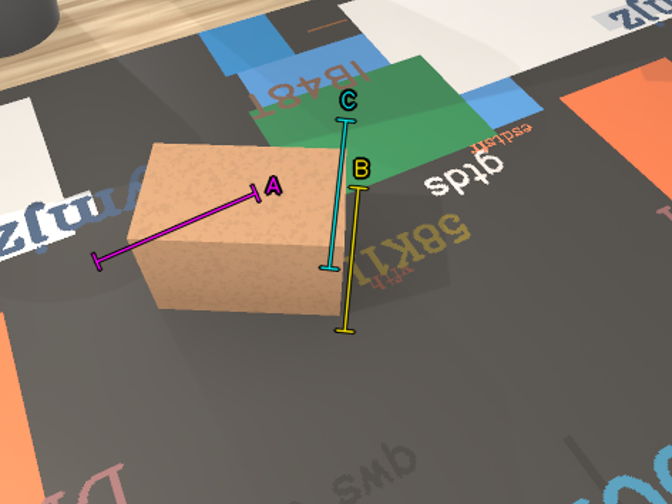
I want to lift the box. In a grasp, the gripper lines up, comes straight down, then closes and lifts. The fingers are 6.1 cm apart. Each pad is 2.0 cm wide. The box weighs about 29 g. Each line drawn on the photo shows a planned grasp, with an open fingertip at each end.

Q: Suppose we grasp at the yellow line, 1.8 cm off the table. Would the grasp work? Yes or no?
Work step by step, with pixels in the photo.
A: Open fingertips: [344, 331] and [358, 187]
Way in: clear.
The fingers overlap it by 2.5 cm from their tips.
Width at the pads: 4.0 cm
Once gripped, the pads press on it head-on.
Weight: about 29 g
Center of mass: [249, 231], 3.2 cm horizontally from the middle of where it's gripped
The pads can hold that.
Answer: Yes
